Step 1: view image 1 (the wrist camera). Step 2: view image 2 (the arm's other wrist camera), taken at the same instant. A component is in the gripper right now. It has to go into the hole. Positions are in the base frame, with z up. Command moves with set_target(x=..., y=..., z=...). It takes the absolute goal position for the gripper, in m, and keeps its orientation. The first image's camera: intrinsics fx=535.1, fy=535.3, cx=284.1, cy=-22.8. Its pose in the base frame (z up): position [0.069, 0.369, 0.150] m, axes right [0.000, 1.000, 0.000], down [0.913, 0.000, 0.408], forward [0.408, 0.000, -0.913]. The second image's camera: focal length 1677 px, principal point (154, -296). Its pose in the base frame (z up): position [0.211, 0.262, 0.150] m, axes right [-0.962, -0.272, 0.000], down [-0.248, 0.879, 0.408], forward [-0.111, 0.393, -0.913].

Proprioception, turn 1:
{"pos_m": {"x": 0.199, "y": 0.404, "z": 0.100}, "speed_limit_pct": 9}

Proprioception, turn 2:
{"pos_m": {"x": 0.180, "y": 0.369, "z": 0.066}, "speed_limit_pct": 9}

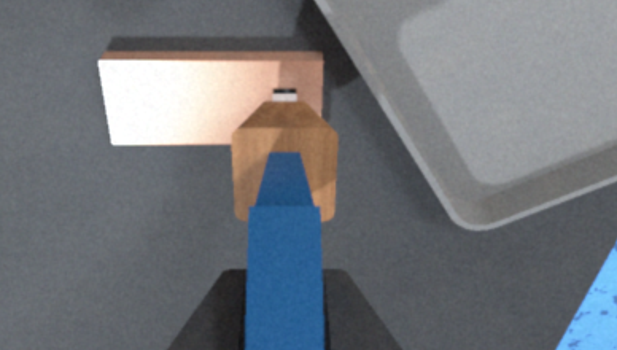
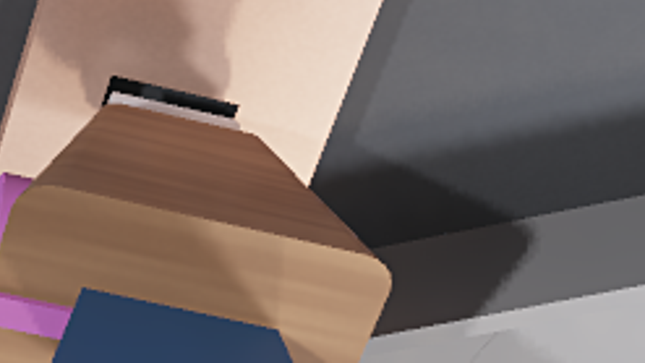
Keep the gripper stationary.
set_target(x=0.180, y=0.369, z=0.066)

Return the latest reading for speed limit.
9%

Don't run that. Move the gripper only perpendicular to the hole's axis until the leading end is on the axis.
set_target(x=0.180, y=0.369, z=0.066)
